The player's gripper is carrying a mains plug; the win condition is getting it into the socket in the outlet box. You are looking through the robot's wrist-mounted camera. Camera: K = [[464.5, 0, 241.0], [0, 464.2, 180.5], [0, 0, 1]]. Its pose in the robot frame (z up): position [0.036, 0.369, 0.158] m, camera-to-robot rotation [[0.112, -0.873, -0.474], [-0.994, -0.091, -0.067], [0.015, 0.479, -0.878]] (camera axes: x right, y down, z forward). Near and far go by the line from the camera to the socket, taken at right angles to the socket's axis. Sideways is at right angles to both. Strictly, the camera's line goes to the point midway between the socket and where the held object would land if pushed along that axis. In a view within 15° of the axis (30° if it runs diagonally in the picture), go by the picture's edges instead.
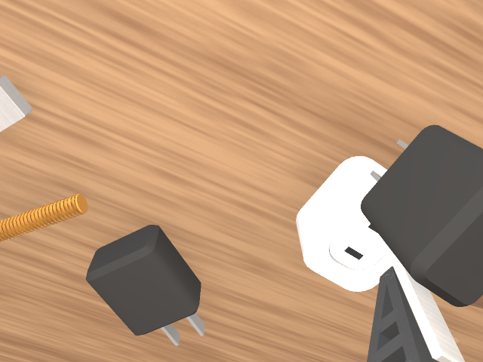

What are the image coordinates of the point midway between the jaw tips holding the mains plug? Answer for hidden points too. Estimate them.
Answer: [464, 222]
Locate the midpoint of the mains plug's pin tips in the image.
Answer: [391, 161]
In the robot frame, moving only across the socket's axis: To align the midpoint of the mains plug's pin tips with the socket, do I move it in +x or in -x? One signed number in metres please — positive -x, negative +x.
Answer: 0.033
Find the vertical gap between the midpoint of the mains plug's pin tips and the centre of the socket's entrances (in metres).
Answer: 0.003 m
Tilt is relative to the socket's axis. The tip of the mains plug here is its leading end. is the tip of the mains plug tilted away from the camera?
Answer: yes
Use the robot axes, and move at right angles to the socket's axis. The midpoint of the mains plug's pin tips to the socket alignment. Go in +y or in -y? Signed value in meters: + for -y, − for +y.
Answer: 0.000
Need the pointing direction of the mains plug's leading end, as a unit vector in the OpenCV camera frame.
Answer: [-0.09, -0.37, 0.93]
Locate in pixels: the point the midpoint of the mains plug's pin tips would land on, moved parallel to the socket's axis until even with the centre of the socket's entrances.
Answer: [388, 158]
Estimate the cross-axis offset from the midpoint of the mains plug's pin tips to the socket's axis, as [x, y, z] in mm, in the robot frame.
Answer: [-33.3, -0.5, 0.0]
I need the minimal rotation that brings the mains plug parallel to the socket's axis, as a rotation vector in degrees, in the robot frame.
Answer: [-3, -7, 0]
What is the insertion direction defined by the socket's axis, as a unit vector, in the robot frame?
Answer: [0.00, 0.00, -1.00]
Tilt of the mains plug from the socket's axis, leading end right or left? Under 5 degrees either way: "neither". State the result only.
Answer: Left
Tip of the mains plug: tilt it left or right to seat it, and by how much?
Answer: Right by 7°
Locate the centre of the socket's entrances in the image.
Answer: [365, 241]
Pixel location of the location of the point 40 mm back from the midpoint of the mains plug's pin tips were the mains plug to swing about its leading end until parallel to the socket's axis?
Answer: [439, 234]
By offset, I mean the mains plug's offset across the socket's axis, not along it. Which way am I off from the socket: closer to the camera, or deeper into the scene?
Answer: Closer to the camera.
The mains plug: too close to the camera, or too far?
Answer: Too close
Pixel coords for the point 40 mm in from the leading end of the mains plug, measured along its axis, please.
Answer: [455, 216]
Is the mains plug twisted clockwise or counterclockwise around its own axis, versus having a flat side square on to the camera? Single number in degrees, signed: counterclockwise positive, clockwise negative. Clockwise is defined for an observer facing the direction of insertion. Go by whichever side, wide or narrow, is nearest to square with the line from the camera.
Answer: 3
